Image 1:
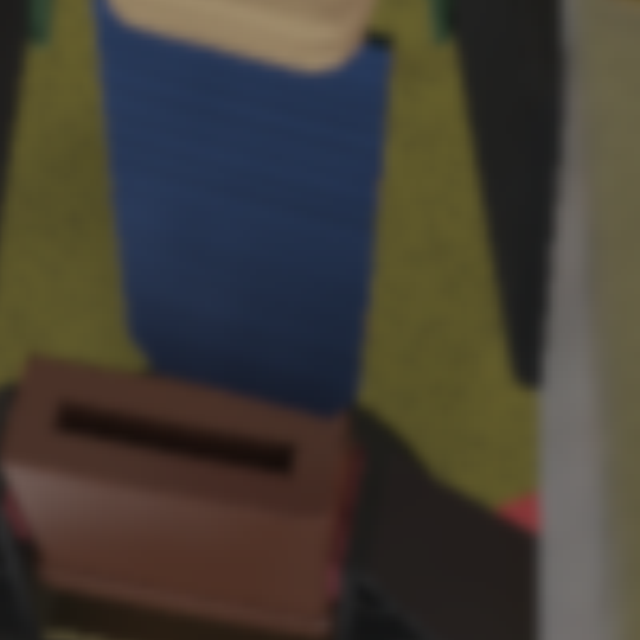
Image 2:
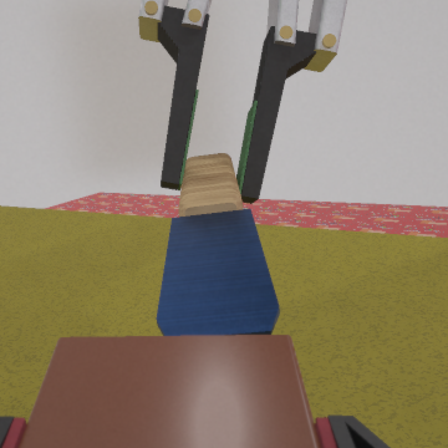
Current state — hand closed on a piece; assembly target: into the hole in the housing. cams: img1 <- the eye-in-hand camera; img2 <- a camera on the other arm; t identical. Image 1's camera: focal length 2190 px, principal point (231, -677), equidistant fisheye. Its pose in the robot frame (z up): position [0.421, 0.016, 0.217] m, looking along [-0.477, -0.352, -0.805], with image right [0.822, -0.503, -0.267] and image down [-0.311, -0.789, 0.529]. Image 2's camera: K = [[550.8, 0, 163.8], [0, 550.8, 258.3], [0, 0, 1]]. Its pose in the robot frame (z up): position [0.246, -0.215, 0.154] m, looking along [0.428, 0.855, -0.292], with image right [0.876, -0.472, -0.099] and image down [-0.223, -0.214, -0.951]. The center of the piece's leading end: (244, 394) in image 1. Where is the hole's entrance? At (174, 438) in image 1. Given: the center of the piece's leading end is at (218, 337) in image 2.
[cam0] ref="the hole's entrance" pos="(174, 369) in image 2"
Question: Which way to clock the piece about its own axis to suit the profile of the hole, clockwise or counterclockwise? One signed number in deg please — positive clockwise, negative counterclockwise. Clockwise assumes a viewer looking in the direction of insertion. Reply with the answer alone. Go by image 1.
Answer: -6

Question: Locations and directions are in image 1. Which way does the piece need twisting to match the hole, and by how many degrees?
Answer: Counterclockwise, 6°

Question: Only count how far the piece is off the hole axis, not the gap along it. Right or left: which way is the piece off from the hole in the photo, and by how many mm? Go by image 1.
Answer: Right, 8 mm

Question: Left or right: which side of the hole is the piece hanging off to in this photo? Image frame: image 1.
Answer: right

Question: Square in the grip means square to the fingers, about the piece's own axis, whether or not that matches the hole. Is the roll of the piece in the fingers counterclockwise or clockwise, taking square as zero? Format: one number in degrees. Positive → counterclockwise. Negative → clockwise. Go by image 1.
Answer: -18

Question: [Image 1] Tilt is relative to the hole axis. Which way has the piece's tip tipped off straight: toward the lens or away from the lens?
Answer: Toward the lens, by 5°.
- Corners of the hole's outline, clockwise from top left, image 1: (59, 399), (298, 444), (291, 476), (51, 430)
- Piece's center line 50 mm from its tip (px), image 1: (242, 149)
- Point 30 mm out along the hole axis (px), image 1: (155, 344)
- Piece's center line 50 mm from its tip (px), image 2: (212, 240)
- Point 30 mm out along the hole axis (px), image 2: (179, 275)
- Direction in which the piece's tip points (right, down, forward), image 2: [-0.06, 0.37, -0.93]
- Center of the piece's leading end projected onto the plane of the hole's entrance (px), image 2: (221, 382)
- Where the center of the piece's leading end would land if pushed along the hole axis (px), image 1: (247, 429)
